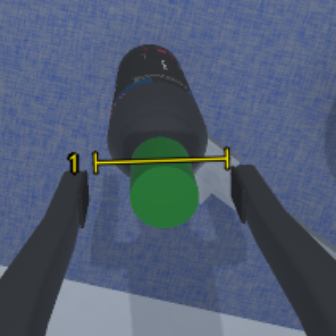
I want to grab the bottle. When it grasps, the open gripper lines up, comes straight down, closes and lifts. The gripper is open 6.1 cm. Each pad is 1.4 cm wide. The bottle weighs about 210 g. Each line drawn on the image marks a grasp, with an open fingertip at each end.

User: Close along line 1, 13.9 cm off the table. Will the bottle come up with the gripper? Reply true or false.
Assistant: true
